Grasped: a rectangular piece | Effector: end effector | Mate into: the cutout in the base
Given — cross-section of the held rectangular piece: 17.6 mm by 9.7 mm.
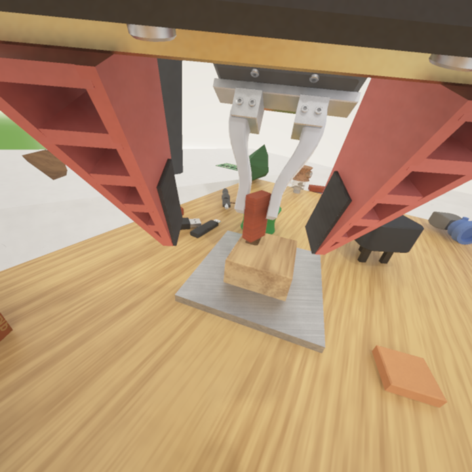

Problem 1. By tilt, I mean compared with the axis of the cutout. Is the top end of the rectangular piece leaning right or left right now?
Left
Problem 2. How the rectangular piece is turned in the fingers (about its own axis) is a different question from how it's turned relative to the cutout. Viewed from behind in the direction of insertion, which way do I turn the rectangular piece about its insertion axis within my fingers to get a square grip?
Anticlockwise
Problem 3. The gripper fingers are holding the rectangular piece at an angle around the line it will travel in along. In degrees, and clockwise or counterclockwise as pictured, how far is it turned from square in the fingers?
32 degrees, clockwise
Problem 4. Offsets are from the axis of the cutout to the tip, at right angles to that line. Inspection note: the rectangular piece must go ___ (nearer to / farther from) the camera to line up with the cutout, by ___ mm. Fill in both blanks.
Farther from, 4.1 mm
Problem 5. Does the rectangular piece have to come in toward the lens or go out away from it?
out
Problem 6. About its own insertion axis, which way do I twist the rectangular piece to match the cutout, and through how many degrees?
Counterclockwise, through 28 degrees.
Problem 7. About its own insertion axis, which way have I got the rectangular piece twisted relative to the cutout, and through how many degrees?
Clockwise, through 28 degrees.
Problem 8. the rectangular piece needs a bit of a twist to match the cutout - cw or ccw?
ccw
